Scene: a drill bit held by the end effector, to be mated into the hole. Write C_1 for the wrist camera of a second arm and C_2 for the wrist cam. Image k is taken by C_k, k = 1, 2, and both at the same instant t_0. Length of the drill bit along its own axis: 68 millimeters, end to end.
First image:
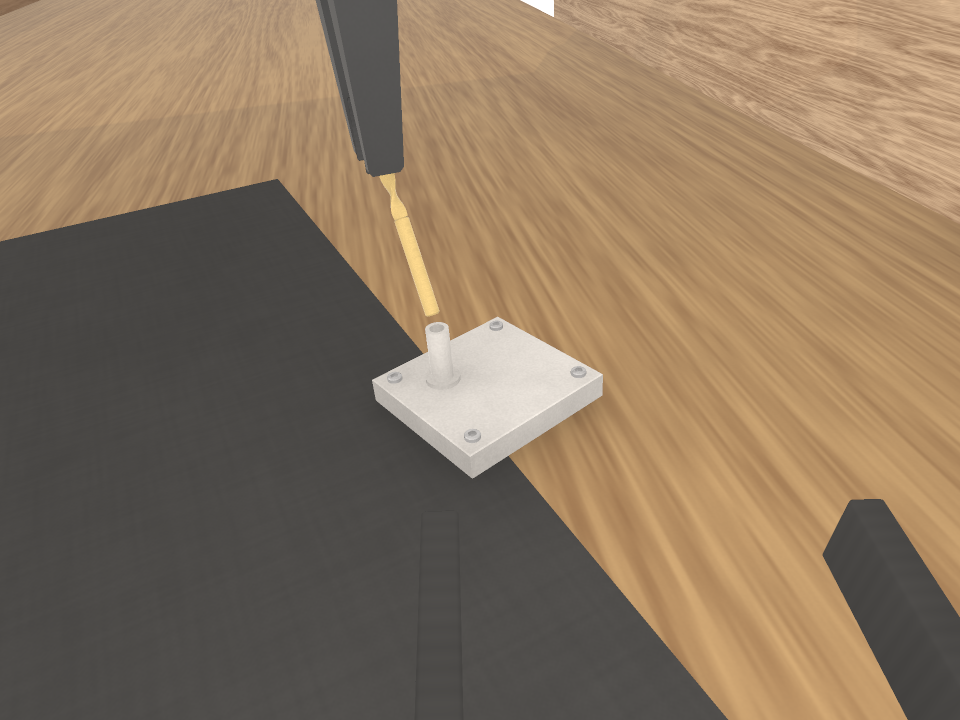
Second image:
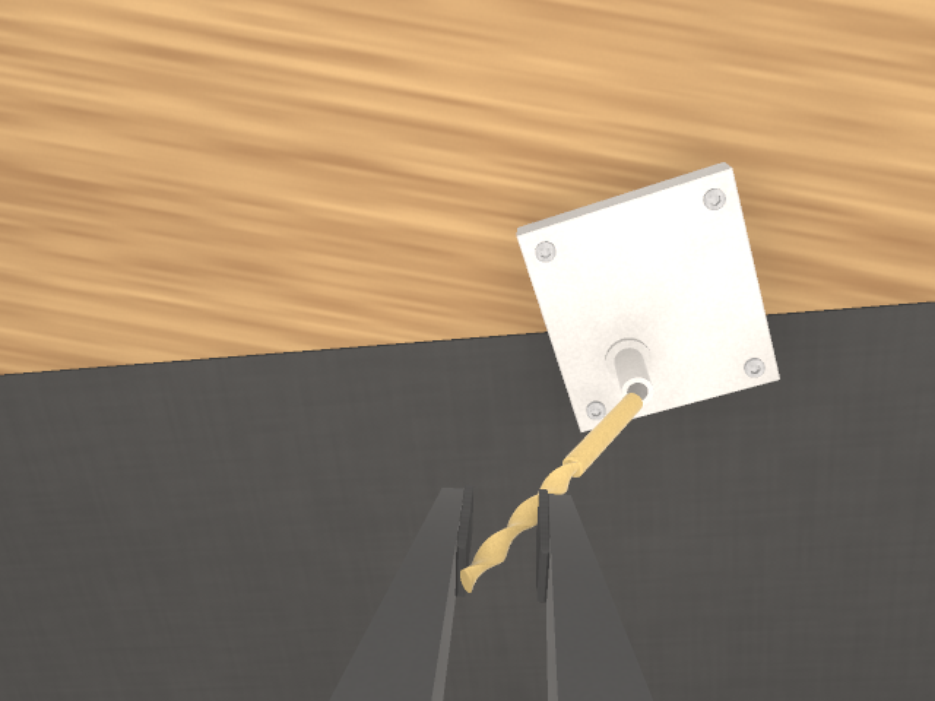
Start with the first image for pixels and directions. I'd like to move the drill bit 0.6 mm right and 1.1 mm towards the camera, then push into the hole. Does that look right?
Not yet. Swing the drill bit's rear end 11° right and 28° towards the camera, pivoting on its leading end. Then make that move, and guide it straight in.
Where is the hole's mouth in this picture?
x=436, y=328
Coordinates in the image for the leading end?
x=433, y=314
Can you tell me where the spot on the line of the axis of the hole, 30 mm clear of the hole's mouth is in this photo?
x=425, y=238
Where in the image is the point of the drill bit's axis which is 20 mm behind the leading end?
x=412, y=251
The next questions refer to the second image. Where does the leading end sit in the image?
x=634, y=401
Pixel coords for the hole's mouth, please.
x=637, y=392
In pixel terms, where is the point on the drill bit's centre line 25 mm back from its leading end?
x=583, y=455
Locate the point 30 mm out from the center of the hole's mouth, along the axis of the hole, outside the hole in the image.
x=656, y=457
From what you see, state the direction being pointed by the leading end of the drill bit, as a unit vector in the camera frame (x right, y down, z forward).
[0.55, -0.38, 0.74]
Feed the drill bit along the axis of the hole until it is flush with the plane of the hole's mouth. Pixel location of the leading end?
x=631, y=393
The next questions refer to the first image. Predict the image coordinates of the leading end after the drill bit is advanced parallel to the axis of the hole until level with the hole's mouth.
x=434, y=326
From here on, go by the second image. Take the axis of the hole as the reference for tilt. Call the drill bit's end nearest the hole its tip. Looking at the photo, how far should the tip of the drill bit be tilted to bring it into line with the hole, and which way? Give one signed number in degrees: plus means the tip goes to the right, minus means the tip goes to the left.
-29°
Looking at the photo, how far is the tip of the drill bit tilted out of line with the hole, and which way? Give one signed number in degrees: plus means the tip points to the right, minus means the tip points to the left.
29°
